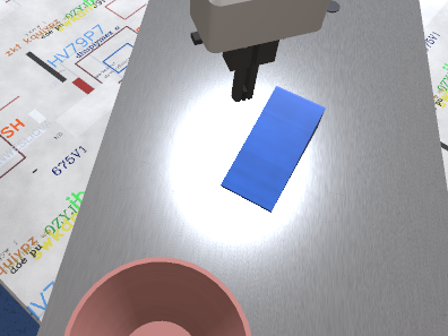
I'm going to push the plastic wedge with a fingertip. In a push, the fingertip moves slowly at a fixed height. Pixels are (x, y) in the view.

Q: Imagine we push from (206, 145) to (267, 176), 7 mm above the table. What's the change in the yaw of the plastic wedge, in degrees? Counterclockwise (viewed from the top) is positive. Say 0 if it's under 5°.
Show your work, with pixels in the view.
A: In the view, it goes mostly right.
The center of mass is at (279, 137).
The push's line passes below the center of mass.
Pushing right, below the center of mass, turns it counterclockwise.
Answer: 35
